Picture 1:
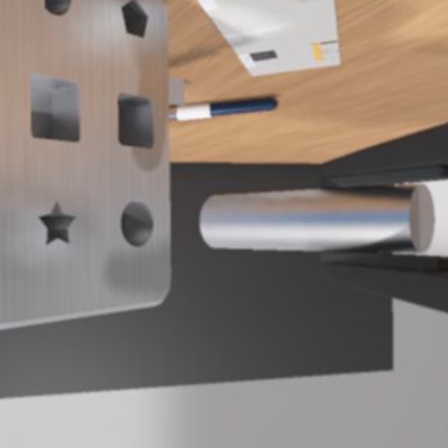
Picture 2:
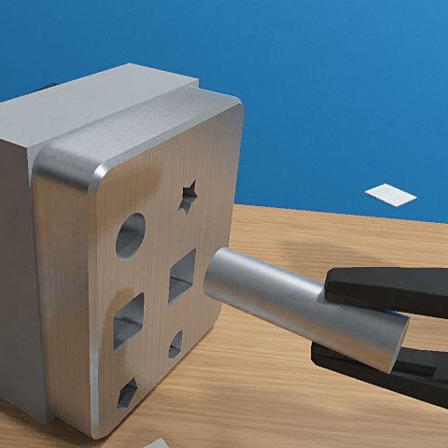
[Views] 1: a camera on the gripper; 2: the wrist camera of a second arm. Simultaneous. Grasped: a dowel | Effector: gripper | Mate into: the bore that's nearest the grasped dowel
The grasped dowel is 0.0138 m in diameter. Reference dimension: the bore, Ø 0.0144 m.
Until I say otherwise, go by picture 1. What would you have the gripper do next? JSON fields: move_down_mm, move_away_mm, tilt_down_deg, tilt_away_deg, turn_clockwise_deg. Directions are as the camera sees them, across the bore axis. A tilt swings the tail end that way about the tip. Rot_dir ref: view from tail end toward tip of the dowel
{"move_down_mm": 0.2, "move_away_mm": -0.2, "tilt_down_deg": 0, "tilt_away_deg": 0, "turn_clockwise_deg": 0}
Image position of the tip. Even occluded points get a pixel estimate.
x=216, y=221
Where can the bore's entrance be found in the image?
x=137, y=223
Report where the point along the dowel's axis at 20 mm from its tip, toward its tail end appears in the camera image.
x=288, y=220
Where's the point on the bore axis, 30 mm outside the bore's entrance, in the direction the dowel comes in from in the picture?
x=222, y=222
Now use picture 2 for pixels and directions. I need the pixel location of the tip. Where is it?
x=216, y=271
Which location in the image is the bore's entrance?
x=131, y=236
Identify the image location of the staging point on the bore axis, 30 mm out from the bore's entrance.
x=223, y=273
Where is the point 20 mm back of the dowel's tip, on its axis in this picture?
x=286, y=299
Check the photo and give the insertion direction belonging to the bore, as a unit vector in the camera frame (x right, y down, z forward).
[-0.83, -0.31, 0.46]
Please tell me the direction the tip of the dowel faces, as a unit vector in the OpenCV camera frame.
[-0.83, -0.31, 0.46]
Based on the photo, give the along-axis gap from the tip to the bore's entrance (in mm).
28.1
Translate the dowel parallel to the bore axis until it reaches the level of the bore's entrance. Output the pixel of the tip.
x=130, y=237
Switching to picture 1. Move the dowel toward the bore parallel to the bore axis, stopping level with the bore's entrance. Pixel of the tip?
x=137, y=222
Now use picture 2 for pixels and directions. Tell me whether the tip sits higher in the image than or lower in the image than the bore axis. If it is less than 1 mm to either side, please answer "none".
none
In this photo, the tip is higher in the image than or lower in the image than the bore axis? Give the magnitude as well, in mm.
0.3 mm lower
